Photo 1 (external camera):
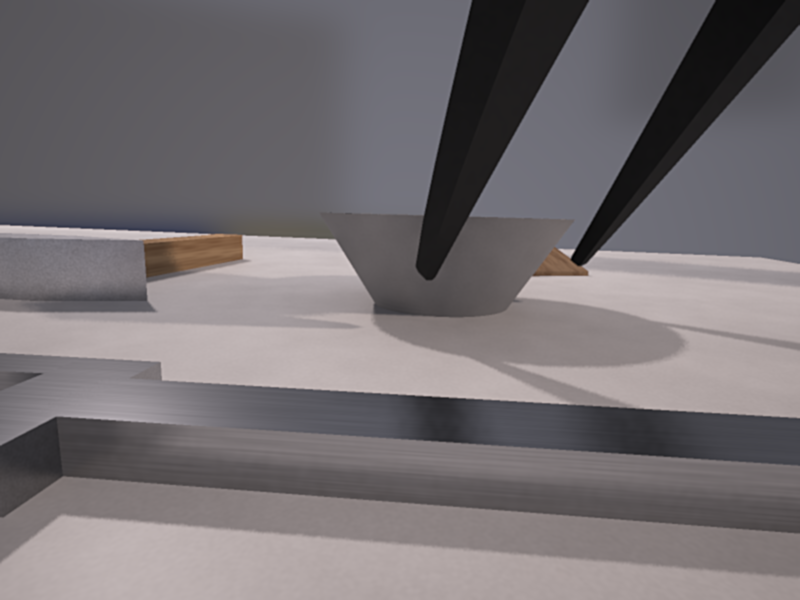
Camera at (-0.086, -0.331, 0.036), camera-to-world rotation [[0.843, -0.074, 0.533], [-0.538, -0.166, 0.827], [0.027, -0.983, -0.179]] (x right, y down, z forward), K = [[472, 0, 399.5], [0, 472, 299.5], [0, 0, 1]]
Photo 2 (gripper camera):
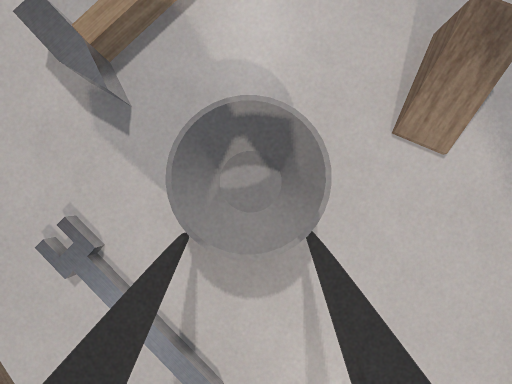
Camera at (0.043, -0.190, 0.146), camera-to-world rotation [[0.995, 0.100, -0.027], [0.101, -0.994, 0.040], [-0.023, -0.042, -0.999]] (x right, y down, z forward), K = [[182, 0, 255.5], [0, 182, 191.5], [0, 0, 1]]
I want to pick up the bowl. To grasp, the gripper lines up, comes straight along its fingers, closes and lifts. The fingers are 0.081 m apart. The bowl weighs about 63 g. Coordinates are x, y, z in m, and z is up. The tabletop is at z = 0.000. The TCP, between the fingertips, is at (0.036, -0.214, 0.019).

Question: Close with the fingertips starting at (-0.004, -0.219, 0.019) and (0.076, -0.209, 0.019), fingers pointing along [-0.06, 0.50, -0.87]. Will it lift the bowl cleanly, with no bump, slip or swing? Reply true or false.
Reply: false
